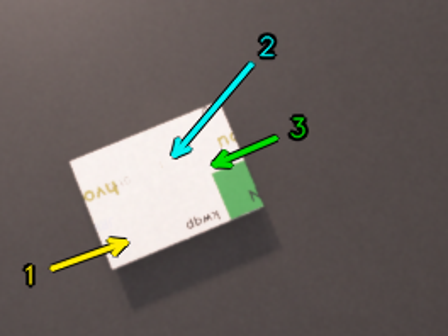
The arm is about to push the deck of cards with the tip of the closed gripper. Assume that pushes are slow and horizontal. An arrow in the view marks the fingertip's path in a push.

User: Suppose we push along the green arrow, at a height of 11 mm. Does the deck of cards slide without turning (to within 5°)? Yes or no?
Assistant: Yes
